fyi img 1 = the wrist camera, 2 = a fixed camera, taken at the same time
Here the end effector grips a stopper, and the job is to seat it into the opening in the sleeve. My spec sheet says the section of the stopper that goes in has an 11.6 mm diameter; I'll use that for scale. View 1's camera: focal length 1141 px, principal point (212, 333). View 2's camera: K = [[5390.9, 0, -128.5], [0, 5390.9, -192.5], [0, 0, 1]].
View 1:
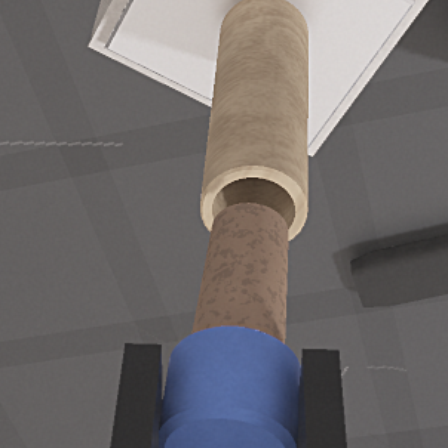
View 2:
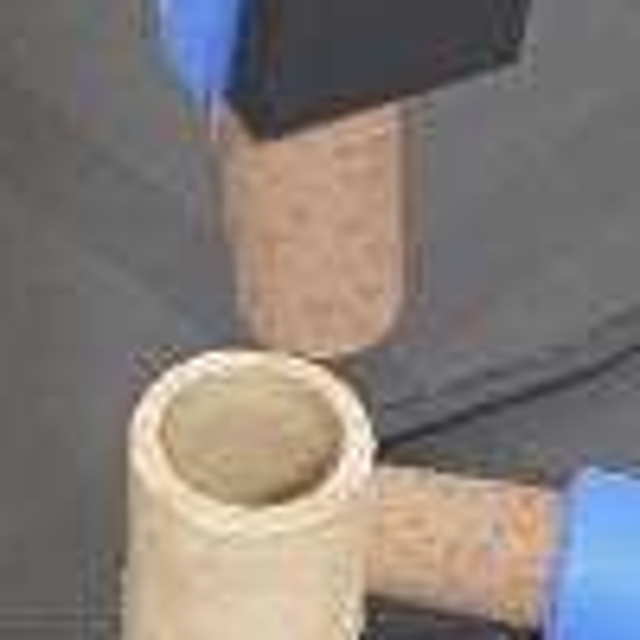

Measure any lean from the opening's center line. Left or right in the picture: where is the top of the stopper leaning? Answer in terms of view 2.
Left
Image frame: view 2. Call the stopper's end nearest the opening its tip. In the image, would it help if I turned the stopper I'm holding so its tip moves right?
No
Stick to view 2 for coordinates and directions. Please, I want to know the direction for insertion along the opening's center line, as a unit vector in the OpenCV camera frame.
[0.01, 0.75, 0.67]
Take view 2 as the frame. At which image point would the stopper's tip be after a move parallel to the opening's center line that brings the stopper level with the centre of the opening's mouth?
(313, 407)
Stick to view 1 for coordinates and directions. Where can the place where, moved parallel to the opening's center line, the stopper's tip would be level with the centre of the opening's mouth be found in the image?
(253, 184)
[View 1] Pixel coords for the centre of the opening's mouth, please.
(253, 211)
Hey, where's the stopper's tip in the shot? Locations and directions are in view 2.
(320, 296)
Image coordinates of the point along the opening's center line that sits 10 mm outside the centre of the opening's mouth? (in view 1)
(250, 255)
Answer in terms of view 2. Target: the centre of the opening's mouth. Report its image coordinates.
(251, 435)
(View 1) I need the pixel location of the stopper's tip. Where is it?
(250, 231)
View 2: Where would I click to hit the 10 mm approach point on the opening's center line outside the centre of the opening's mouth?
(256, 329)
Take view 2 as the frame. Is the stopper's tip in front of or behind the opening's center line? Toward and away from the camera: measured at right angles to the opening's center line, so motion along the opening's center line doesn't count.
behind
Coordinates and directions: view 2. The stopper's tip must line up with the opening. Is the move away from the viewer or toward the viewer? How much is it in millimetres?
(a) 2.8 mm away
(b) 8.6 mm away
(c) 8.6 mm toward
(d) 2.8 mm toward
d
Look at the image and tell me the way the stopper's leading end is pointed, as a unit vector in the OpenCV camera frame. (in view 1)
[0.10, -0.76, 0.65]
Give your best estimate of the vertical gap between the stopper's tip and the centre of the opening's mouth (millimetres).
10.5 mm
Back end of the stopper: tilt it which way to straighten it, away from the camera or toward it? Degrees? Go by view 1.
Toward the camera, 5°
